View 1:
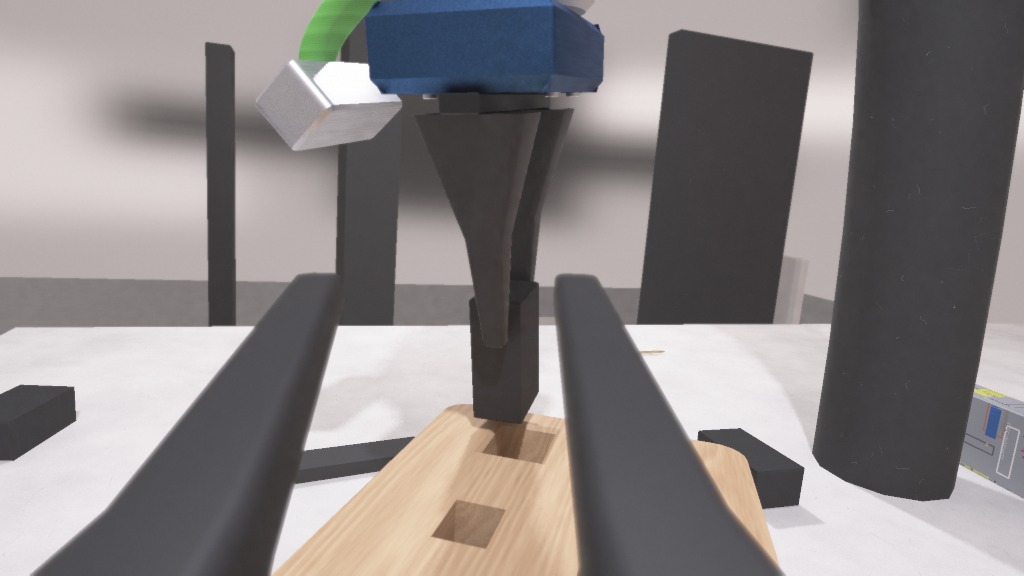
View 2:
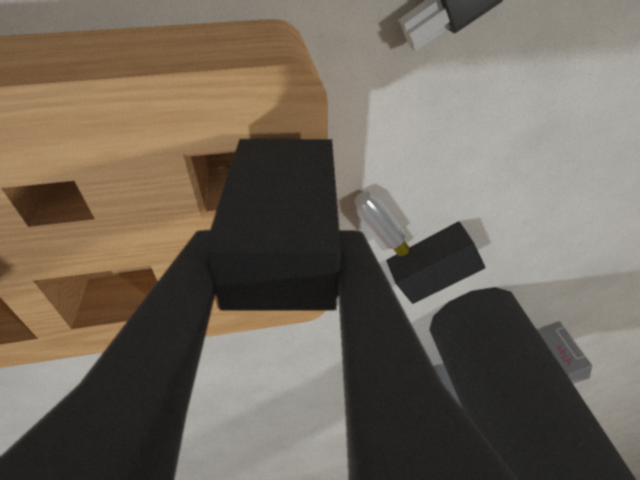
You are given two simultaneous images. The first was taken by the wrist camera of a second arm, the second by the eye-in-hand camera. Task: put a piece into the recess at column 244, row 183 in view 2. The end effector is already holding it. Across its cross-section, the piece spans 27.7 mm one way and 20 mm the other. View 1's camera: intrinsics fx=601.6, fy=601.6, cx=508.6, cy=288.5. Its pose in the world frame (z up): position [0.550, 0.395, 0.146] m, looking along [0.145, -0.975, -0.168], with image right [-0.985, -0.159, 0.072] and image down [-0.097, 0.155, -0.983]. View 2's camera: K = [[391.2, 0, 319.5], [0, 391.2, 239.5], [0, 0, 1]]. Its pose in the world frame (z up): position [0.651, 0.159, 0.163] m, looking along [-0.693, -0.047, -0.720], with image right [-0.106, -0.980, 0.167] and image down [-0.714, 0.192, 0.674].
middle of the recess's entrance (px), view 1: (520, 439)
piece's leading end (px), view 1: (507, 405)
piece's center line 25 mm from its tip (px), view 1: (506, 350)
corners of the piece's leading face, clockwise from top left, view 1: (496, 389), (536, 394), (520, 424), (476, 418)
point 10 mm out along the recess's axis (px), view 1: (521, 415)
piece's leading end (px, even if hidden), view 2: (287, 166)
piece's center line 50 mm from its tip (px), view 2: (275, 281)
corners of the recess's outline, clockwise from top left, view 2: (190, 159), (286, 149), (290, 204), (205, 214)
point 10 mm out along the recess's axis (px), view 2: (244, 201)
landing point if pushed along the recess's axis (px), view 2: (285, 154)
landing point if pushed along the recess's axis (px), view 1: (506, 422)

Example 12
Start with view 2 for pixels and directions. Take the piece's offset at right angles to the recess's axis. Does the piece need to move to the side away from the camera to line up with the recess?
Yes

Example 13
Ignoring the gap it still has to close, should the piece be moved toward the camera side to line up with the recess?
No

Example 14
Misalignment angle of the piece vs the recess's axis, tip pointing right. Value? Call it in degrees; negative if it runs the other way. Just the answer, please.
+9

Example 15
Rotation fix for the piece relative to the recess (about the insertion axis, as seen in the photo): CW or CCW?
CCW

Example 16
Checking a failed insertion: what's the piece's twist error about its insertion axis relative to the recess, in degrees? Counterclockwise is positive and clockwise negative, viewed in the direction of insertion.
-2°

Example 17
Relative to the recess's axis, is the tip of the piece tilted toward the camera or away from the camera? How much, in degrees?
away, 3°

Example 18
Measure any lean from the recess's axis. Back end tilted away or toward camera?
toward

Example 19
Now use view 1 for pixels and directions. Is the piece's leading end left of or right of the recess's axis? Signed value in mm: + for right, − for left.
-6.1

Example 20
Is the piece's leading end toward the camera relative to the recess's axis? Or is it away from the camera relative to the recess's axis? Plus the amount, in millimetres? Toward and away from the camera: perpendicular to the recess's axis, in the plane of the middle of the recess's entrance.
away, 16.6 mm
